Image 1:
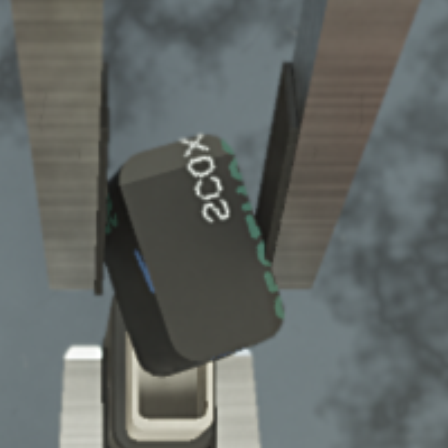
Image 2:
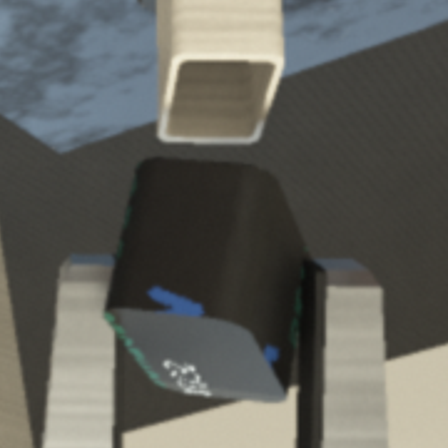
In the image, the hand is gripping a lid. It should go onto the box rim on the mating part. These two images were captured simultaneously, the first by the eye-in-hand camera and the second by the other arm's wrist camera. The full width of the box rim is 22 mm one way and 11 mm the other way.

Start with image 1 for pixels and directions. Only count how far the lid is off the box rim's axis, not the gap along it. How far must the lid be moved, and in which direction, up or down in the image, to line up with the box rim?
8.6 mm down
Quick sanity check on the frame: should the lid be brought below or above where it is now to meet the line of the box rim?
Below
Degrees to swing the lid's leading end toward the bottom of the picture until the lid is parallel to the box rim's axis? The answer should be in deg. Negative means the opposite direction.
1
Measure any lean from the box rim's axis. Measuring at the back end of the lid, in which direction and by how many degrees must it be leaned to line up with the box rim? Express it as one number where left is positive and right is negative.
+12°
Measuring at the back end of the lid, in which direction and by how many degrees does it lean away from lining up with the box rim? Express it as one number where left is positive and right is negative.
-12°
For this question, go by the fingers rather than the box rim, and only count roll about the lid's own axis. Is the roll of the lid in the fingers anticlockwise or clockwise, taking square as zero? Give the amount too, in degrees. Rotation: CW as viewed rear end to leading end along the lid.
Anticlockwise, 19°
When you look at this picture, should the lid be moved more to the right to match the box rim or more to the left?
right
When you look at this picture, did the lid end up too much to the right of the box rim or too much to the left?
left
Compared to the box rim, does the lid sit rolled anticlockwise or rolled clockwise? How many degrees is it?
Anticlockwise, 19°
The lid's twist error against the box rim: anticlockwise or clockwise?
The twist error is anticlockwise.
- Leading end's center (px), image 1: (165, 273)
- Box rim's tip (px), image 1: (172, 349)
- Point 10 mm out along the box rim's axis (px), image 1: (178, 337)
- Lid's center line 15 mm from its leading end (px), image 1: (199, 249)
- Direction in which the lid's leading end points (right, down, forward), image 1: [-0.21, 0.03, 0.98]
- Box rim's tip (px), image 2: (218, 101)
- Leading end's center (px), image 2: (226, 212)
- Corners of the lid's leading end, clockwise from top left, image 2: (128, 153), (273, 164), (316, 265), (187, 253)
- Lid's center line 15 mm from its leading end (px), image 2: (200, 346)
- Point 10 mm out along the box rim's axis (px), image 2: (220, 191)
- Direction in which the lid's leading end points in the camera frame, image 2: [0.21, -0.89, 0.41]
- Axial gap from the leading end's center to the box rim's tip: 9.0 mm
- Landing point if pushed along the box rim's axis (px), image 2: (224, 134)
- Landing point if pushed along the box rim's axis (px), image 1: (160, 287)
